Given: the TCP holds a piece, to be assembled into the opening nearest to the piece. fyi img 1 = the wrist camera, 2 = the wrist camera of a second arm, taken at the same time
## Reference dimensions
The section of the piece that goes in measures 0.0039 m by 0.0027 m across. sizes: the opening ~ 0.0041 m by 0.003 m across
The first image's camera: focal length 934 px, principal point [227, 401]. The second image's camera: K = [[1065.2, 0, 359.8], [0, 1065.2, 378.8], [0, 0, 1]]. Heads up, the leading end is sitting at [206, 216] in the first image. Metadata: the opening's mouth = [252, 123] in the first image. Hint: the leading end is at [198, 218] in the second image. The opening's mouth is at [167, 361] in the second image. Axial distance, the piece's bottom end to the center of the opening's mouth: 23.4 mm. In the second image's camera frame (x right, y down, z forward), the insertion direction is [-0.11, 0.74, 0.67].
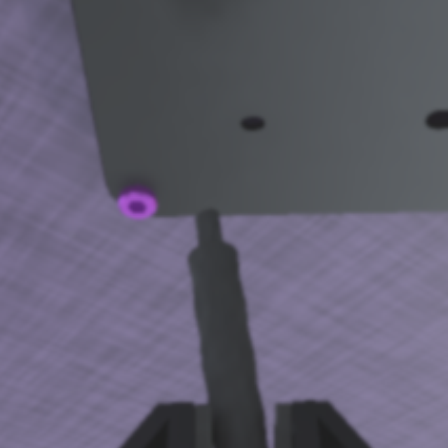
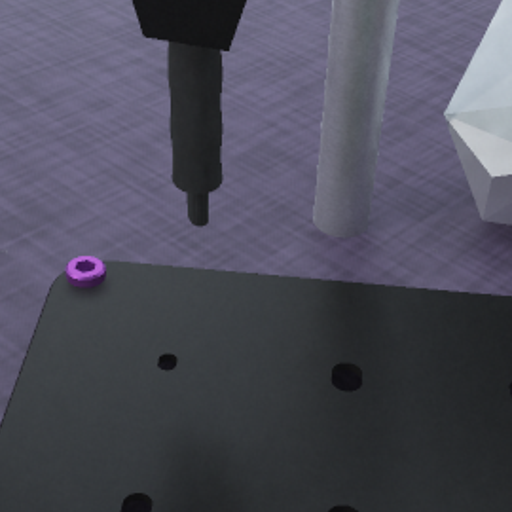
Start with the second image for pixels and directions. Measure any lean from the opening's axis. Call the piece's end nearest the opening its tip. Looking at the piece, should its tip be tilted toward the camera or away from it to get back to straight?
toward
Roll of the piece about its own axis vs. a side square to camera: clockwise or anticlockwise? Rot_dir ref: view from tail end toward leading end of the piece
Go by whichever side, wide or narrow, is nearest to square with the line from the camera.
Anticlockwise
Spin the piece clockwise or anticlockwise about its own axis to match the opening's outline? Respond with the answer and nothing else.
Clockwise
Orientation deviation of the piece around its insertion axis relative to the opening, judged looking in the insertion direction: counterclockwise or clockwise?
counterclockwise
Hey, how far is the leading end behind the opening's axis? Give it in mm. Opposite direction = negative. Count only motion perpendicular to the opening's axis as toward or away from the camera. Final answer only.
6.7
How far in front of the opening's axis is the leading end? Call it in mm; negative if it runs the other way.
-6.7
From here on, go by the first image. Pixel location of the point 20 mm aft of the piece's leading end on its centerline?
[223, 326]
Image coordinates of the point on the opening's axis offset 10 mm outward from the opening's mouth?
[253, 168]
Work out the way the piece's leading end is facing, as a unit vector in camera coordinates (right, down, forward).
[-0.12, -0.86, 0.50]
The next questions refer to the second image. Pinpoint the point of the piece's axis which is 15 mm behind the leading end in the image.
[196, 138]
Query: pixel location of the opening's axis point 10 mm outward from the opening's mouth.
[166, 314]
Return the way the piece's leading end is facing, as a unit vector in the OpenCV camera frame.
[-0.10, 0.65, 0.75]
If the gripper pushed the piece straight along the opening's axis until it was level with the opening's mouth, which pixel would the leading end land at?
[197, 335]
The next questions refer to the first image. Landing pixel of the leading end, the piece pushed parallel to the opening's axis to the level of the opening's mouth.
[207, 105]
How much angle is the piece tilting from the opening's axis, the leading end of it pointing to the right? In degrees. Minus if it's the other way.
-7
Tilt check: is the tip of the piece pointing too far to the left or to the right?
left
